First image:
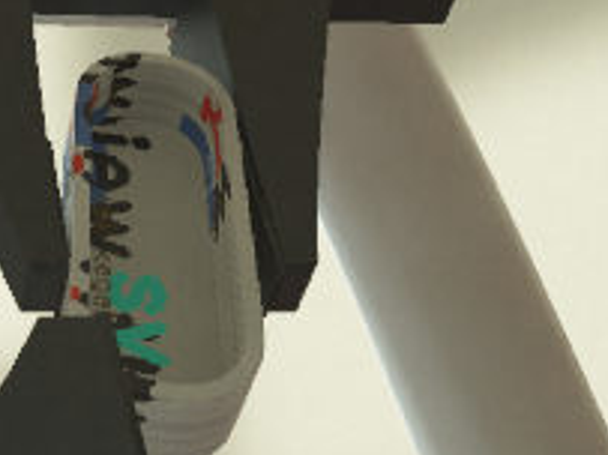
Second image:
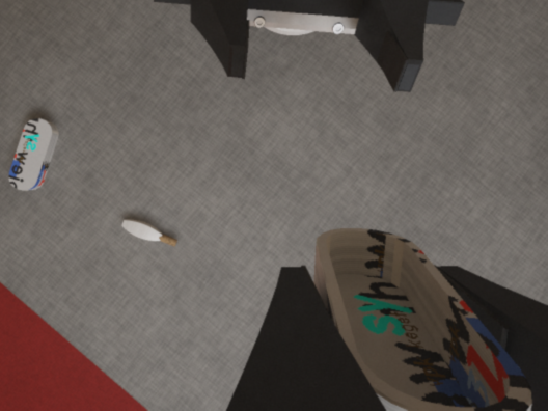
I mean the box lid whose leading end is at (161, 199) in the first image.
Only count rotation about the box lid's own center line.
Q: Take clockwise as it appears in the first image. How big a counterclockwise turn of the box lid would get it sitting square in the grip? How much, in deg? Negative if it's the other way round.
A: +8.8
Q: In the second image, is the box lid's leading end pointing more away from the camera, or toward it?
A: Toward
